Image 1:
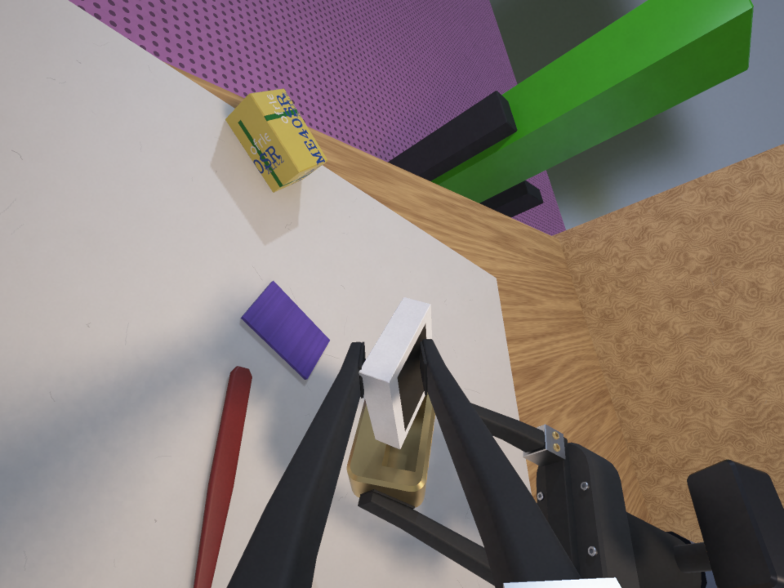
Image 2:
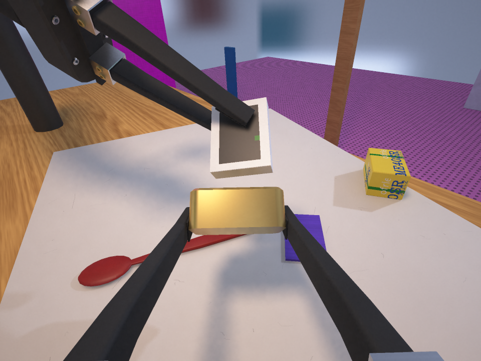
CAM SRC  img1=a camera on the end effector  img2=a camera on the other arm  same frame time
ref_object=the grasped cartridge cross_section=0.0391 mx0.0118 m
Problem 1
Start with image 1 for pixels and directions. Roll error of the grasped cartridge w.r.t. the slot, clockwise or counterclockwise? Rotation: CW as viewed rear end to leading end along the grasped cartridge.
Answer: Clockwise
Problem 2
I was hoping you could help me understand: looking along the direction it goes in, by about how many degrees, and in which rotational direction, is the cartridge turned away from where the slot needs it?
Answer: 13.9° clockwise
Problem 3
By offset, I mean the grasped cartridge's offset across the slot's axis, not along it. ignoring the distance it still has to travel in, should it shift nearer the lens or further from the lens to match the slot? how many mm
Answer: nearer the lens, 2.2 mm
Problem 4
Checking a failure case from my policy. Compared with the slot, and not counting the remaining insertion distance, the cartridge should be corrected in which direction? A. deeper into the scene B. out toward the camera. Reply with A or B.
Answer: B
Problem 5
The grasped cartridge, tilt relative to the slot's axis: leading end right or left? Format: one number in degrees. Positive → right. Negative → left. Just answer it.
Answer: 3.6
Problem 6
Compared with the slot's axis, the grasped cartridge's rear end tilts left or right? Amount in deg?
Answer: 3.6° left
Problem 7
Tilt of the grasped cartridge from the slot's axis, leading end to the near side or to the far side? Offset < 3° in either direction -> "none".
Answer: none
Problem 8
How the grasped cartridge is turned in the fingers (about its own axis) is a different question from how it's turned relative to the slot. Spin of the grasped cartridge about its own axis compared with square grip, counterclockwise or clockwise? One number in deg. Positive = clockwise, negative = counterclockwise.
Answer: 27.0
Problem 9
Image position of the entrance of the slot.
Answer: [406, 424]
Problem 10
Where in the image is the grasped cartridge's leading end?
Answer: [405, 406]
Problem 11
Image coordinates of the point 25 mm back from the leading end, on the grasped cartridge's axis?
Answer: [402, 375]
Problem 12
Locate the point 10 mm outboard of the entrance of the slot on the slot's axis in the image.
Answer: [406, 414]
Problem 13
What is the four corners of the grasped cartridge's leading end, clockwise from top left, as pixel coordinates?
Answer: [410, 369], [433, 377], [400, 449], [375, 439]
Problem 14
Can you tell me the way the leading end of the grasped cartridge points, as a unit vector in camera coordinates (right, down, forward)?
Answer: [0.09, 0.70, 0.70]
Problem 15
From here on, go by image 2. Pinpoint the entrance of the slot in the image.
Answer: [238, 192]
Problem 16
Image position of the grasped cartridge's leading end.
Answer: [241, 172]
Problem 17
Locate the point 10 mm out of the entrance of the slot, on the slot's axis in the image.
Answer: [238, 177]
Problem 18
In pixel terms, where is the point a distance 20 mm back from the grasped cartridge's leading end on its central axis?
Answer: [241, 145]
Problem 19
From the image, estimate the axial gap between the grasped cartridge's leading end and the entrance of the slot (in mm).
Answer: 13.2
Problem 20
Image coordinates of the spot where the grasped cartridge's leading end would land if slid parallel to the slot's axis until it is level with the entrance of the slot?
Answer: [242, 192]
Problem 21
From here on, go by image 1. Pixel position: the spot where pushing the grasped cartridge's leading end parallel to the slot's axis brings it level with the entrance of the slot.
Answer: [406, 420]
